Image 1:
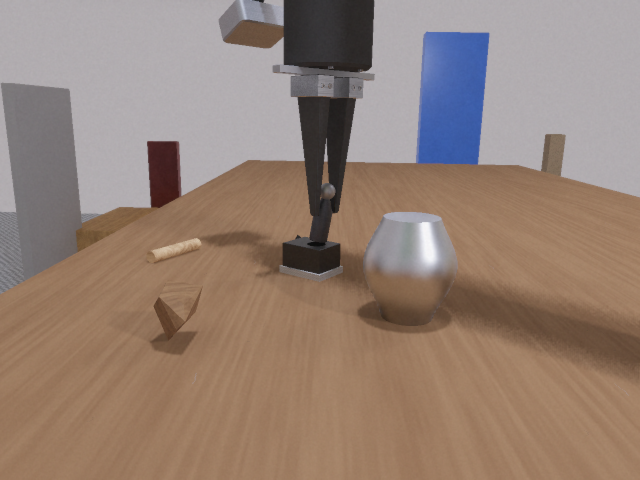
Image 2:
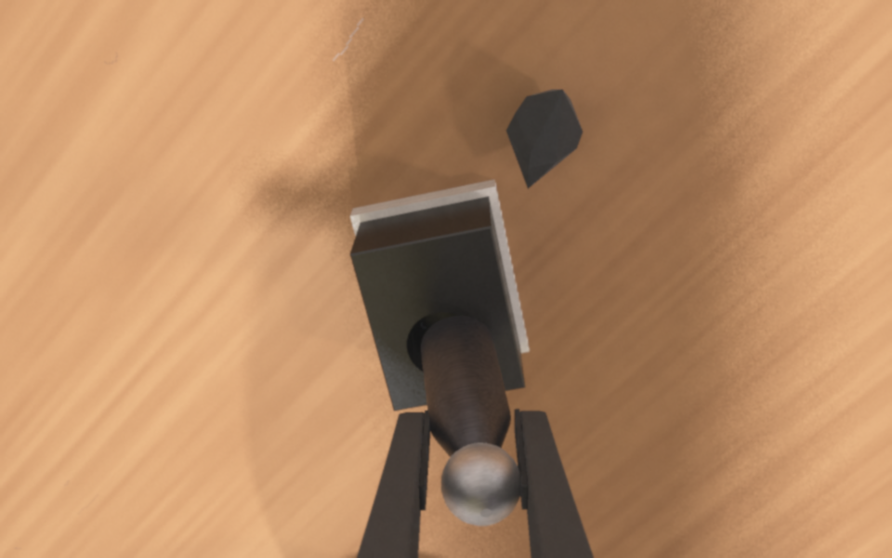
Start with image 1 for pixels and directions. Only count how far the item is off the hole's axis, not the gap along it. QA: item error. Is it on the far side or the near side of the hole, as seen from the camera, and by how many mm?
Far side, 3 mm
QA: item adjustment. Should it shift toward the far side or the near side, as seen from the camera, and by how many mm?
Near side, 3 mm
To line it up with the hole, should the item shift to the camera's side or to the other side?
the camera's side
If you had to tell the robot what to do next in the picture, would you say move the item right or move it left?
I'd say move it left.
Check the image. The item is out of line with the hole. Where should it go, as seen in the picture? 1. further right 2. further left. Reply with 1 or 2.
2
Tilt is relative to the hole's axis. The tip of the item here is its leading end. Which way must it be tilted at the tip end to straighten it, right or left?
right
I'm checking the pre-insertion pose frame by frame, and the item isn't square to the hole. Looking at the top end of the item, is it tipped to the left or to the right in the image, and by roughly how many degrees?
To the right, about 9°
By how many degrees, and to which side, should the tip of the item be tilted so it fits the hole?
9° to the right
